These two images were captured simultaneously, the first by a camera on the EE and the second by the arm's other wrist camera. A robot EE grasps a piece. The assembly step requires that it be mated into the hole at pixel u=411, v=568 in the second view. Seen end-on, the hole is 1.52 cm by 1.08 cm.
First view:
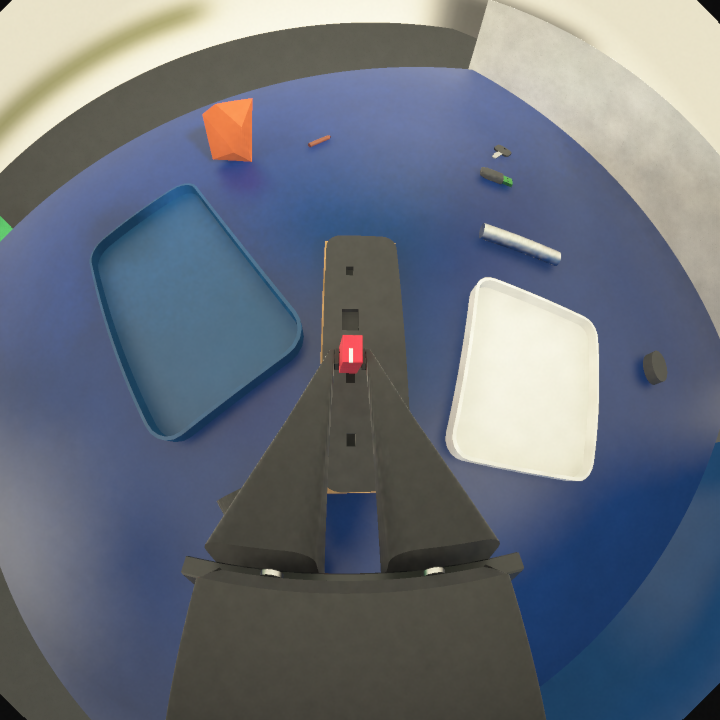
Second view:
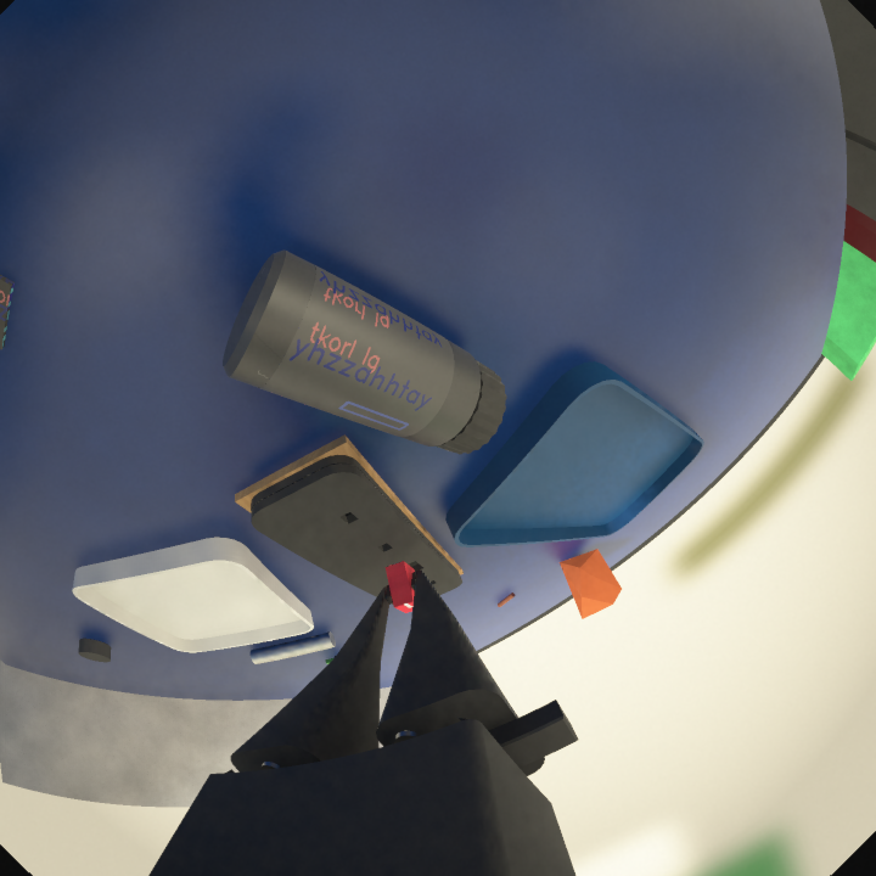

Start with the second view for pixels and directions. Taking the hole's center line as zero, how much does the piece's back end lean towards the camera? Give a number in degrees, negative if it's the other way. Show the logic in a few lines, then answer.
If it were straight, the piece would be seen about 66° from end-on
It's seen about 67° from end-on
Its back end leans 67 - 66 = 1° farther from the camera, so its tip points closer to the camera
Answer: -1
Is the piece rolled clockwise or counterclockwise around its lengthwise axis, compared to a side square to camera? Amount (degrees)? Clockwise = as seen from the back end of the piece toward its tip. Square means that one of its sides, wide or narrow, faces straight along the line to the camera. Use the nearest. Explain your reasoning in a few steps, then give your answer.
Across its tip, its midline runs from (391, 571) to (408, 564)
Square to the camera, that would run from (390, 569) to (409, 565)
So it's rolled about 18° counterclockwise
Answer: 18° counterclockwise
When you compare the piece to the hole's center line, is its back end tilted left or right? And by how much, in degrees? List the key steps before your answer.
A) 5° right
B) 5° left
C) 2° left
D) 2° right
Tip at (399, 567)
20 mm back along its center line: (408, 603)
If it were straight, that would be at (412, 602)
The difference has a component of 3.6 px left
At about 2.05 px/mm, that's 3.6 / 2.05 = 1.8 mm
Its back end leans asin(1.8 / 20) = 5° that way, so its tip points right
Answer: B
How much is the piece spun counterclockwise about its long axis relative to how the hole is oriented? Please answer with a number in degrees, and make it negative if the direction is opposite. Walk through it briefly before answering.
Across its tip, its midline runs from (391, 571) to (408, 564)
Matched to the hole, that would run from (391, 571) to (408, 564)
So it's rolled about 0°
Answer: 0
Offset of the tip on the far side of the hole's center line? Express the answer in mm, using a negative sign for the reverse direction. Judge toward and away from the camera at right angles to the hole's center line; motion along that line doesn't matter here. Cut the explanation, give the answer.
-31.0
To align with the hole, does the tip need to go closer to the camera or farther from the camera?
farther
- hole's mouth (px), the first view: (350, 319)
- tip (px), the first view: (347, 361)
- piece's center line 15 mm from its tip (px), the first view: (350, 352)
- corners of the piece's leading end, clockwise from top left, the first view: (338, 348), (356, 349), (356, 373), (338, 373)
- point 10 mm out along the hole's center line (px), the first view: (350, 312)
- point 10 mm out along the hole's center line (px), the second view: (417, 582)
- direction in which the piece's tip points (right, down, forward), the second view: [-0.25, -0.70, 0.67]
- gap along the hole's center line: 10.9 mm
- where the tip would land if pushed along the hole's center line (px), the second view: (393, 549)
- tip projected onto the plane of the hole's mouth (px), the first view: (347, 366)
